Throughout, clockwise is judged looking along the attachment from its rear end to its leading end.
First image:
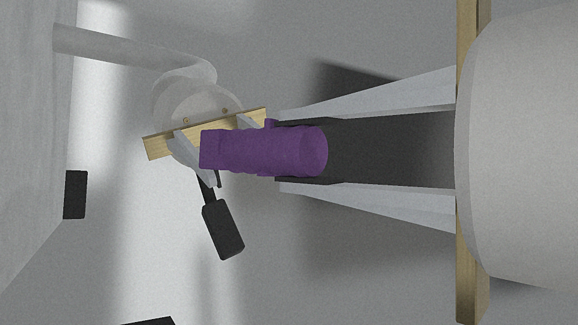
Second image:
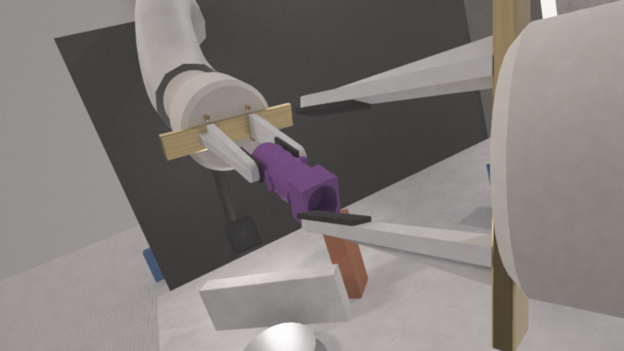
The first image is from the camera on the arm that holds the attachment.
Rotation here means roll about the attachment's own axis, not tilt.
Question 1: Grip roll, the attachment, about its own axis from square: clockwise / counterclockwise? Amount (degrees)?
4 degrees clockwise
